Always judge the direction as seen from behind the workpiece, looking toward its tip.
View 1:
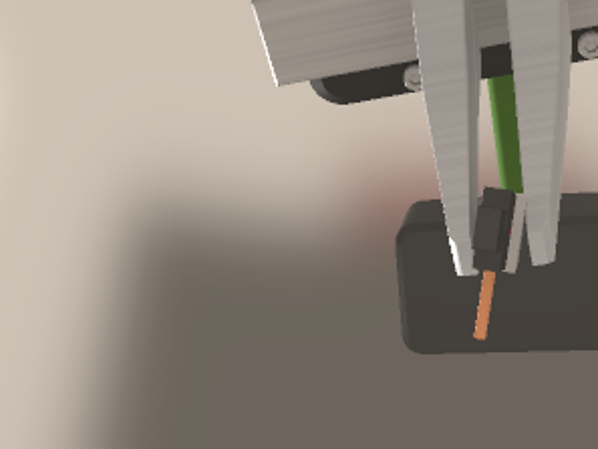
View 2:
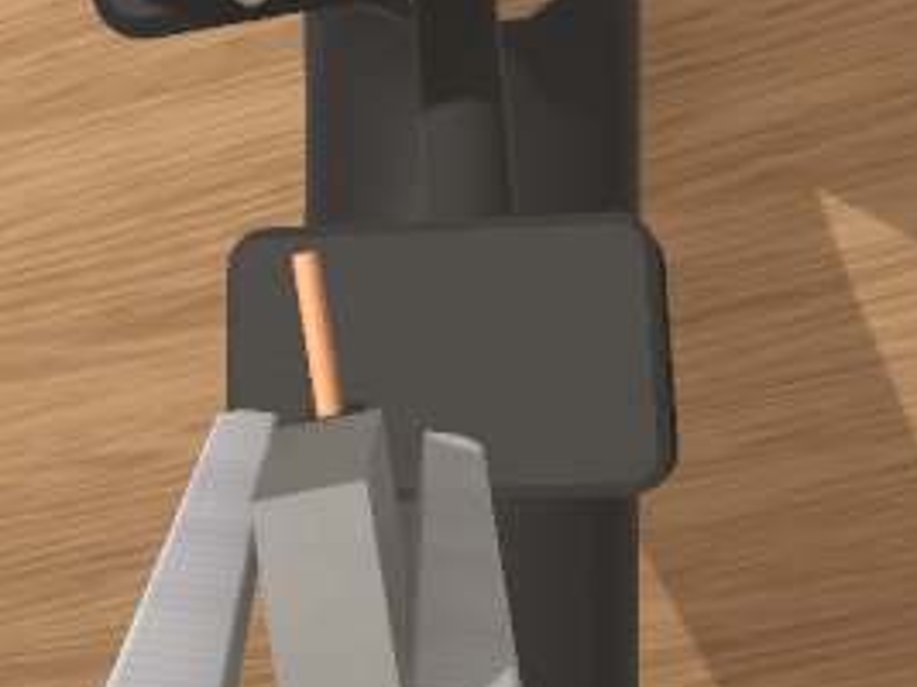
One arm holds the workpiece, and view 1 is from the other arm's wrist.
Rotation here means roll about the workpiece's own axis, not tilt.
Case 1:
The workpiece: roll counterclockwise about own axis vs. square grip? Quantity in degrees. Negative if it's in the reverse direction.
16.9

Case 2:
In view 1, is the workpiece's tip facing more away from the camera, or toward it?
toward

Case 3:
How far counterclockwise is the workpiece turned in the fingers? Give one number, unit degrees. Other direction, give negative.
16.9
